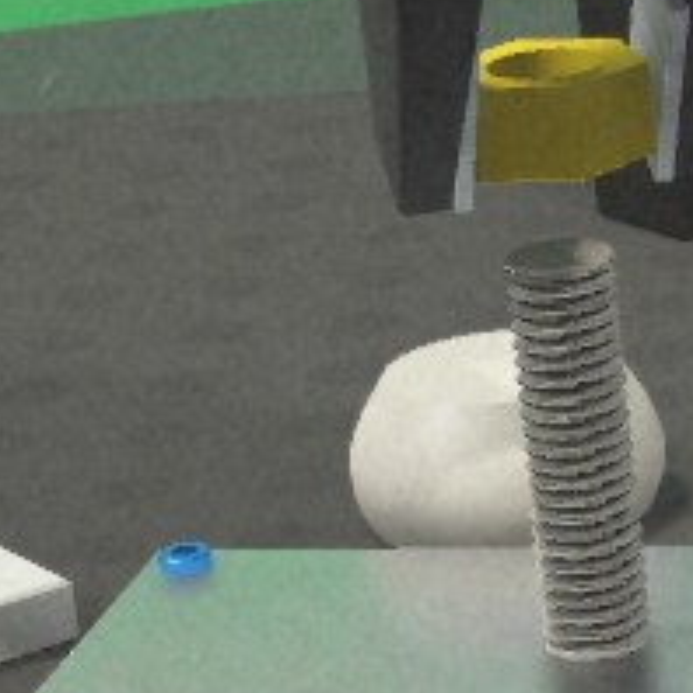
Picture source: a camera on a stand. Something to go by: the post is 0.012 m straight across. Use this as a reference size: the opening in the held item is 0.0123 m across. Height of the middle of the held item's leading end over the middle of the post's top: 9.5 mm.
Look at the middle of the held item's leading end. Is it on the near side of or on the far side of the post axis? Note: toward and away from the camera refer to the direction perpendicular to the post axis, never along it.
far side

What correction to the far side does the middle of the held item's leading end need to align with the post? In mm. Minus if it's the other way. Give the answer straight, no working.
-3.5

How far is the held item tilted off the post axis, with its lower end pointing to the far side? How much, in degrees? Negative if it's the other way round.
0.0

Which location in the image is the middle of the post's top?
(558, 253)

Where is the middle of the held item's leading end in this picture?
(553, 157)

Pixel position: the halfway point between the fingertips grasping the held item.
(549, 154)

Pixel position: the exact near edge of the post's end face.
(560, 269)

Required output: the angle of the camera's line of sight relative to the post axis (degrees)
73.3 degrees

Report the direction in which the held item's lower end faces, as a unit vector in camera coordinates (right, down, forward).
[0.06, 0.94, 0.34]

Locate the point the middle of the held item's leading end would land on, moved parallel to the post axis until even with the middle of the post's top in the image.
(562, 243)

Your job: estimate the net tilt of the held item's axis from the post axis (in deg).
0.0 degrees
